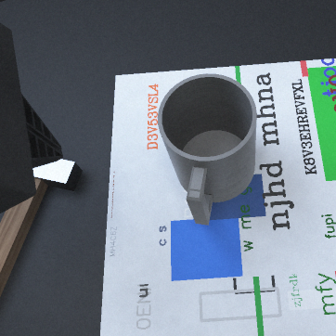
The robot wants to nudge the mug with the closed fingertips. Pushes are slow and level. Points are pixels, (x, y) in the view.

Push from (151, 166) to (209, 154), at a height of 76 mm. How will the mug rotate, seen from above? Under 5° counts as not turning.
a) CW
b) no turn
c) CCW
c
